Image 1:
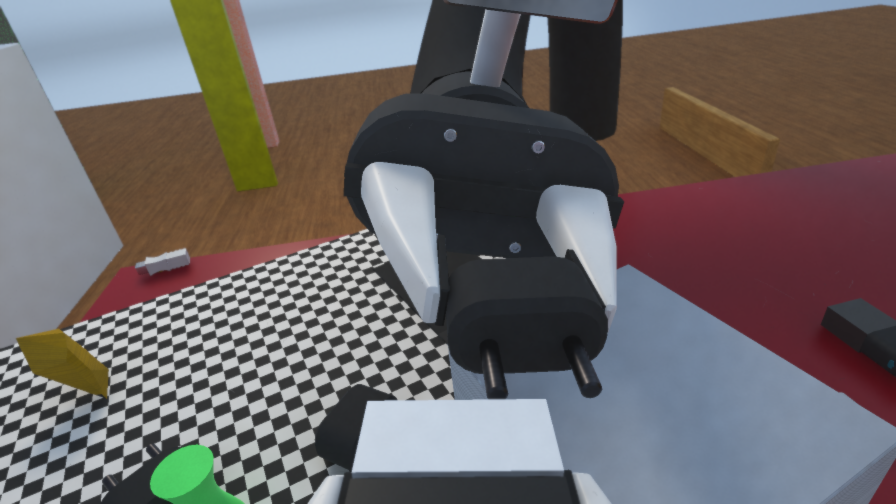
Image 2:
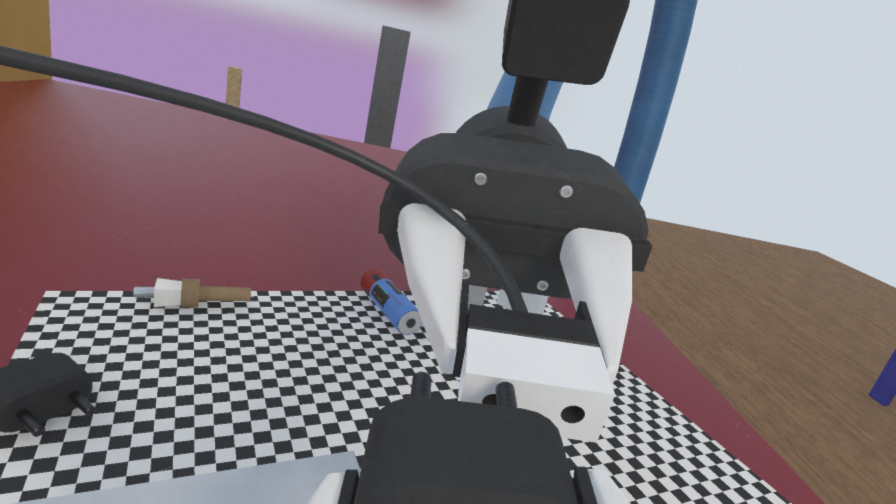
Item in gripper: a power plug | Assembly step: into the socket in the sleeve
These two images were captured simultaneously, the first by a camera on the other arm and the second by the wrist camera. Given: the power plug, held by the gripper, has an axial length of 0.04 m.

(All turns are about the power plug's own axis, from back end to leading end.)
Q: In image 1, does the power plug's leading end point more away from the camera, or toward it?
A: Toward
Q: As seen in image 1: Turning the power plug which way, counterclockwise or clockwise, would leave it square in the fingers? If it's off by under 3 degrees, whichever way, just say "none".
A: Clockwise
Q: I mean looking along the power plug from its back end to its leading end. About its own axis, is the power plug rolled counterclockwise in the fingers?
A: No
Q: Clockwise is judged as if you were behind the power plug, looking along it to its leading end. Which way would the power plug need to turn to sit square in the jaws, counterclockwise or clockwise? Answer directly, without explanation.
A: Counterclockwise
